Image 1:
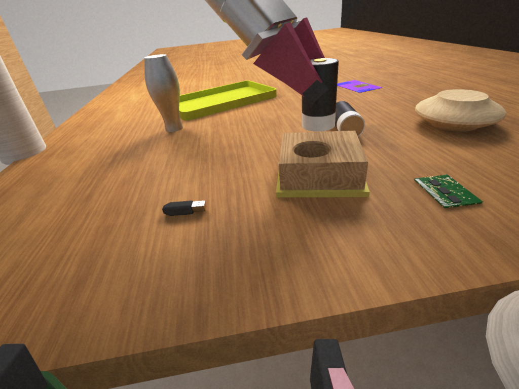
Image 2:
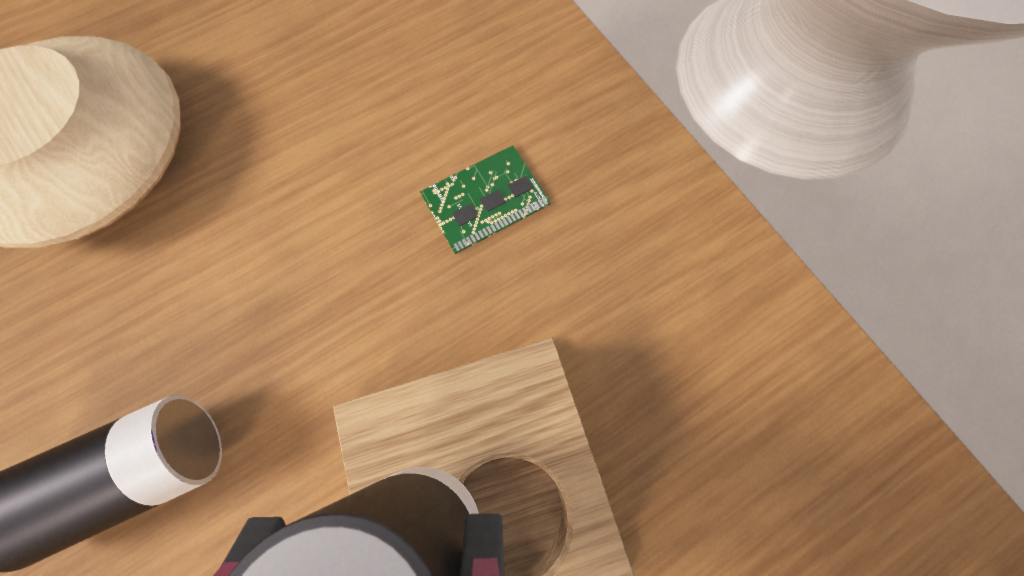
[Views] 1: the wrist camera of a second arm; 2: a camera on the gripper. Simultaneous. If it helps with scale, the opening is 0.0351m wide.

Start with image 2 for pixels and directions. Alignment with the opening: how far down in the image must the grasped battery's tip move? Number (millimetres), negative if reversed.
0.1
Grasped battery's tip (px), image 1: [318, 125]
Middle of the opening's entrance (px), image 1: [311, 148]
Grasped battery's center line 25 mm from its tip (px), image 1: [318, 101]
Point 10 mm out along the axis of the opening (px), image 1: [311, 139]
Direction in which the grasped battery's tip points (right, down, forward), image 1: [0.09, 0.83, 0.55]
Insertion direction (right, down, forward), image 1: [0.09, 0.83, 0.55]
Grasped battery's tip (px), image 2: [418, 533]
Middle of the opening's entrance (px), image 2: [508, 521]
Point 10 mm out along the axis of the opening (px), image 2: [508, 529]
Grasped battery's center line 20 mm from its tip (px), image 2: [400, 557]
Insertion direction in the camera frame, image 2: [0.01, 0.28, 0.96]
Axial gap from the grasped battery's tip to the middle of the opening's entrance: 15.2 mm
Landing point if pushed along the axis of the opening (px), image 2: [429, 520]
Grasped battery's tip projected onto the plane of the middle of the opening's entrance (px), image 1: [317, 139]
